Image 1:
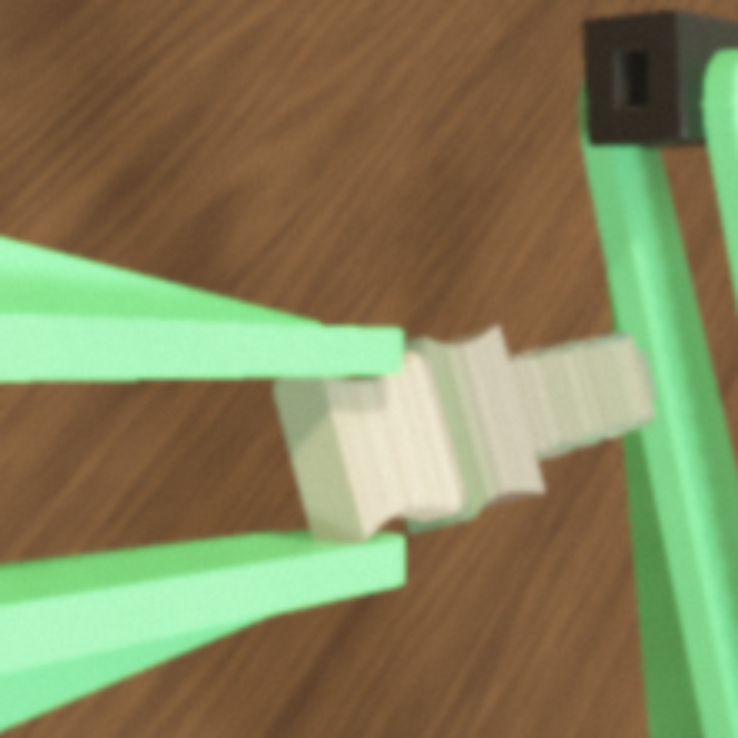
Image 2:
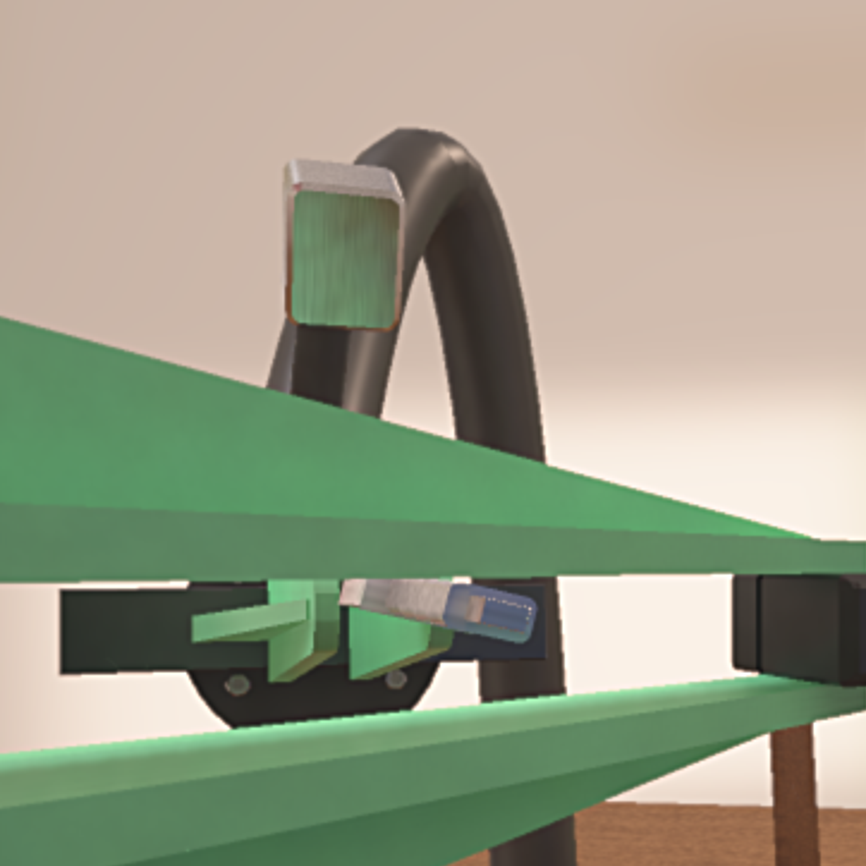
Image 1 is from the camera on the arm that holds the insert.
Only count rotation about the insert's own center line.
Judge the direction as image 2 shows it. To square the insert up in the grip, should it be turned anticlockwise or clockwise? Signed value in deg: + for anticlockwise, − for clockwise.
14.1
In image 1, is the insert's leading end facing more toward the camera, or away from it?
away
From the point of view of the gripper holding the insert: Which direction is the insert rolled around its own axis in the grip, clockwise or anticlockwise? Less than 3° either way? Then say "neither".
anticlockwise
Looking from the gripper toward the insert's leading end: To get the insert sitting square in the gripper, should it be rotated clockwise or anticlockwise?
clockwise
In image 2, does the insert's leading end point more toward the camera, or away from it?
toward
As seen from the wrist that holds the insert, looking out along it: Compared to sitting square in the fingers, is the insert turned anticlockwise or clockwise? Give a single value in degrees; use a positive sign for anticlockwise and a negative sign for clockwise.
14.1
